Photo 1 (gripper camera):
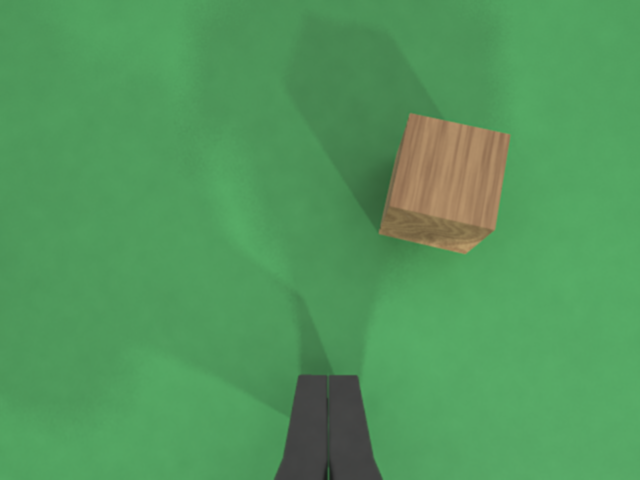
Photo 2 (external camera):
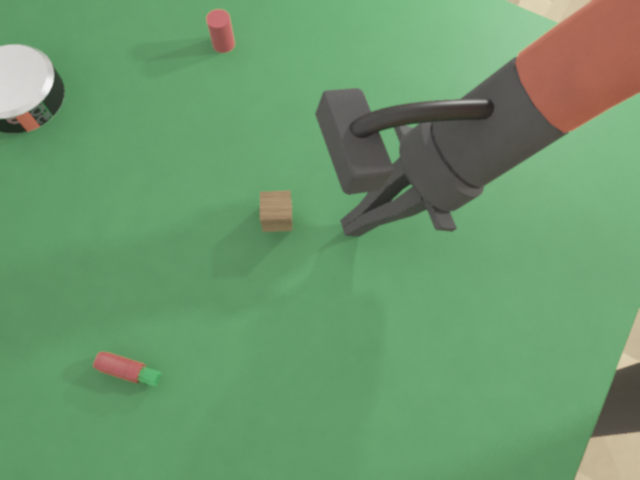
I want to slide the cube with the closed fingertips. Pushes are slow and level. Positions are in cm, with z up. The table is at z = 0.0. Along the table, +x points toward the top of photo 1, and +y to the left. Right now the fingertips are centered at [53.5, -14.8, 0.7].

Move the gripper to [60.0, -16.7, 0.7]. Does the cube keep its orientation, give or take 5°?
No

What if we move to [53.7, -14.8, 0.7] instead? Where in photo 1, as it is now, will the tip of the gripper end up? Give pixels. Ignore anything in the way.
[328, 392]
